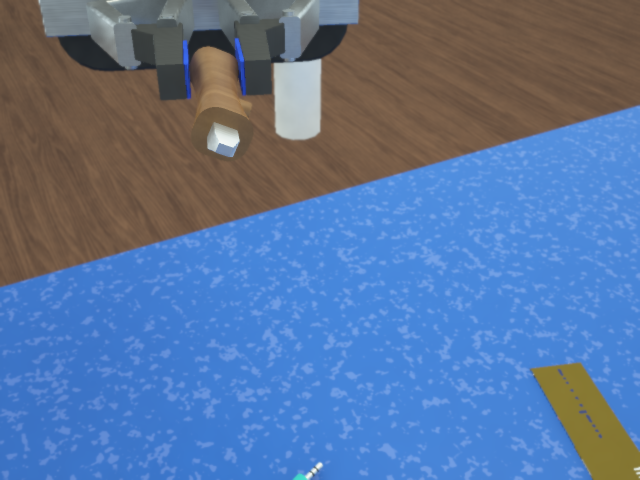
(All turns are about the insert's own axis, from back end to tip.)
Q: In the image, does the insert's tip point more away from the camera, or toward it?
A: toward

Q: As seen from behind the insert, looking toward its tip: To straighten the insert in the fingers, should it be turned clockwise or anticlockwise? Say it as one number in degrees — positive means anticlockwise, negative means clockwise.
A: -25.3

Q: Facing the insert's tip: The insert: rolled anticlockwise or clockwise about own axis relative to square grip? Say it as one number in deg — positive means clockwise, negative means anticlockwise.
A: 25.3

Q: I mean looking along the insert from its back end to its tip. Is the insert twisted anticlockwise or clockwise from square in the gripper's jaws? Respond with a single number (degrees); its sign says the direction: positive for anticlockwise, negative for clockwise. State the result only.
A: 25.3
